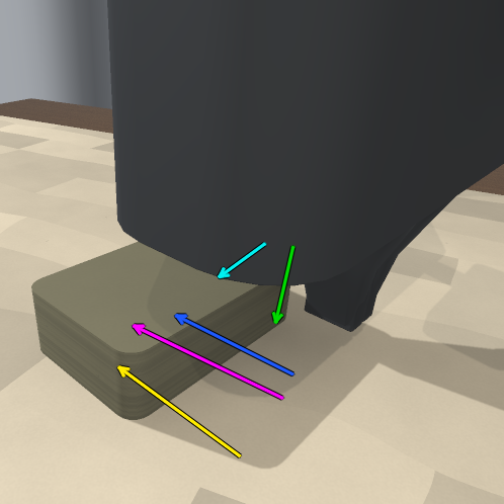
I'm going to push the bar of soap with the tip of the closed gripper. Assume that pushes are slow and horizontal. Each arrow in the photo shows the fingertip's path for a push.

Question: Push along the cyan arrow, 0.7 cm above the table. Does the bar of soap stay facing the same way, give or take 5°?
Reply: Yes.

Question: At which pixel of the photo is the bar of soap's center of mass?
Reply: (170, 301)

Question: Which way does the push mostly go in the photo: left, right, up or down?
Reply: left
